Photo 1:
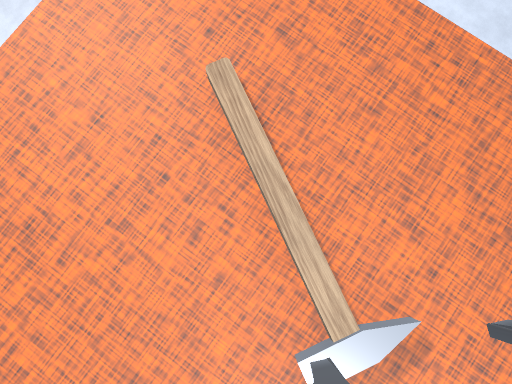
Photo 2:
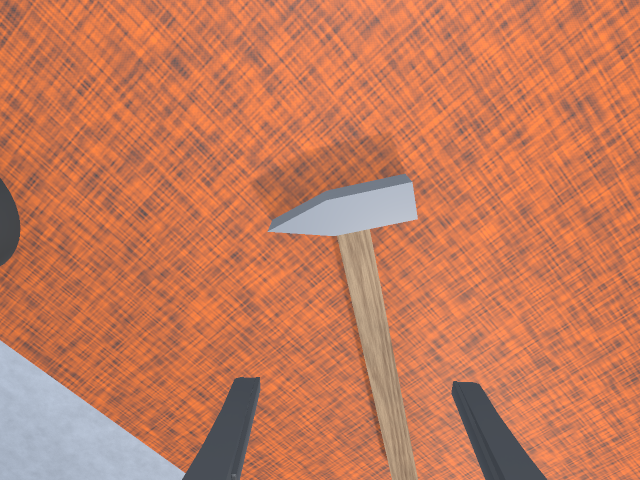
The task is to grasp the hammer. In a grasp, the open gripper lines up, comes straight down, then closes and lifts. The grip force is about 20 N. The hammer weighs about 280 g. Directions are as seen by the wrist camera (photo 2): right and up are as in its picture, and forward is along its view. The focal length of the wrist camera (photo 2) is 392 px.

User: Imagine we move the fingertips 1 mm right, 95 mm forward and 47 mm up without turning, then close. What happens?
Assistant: The fingers miss it, and close on air.

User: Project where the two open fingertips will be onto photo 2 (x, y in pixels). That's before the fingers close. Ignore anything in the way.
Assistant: [287, 242] and [398, 244]

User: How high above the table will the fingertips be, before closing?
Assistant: 21 mm
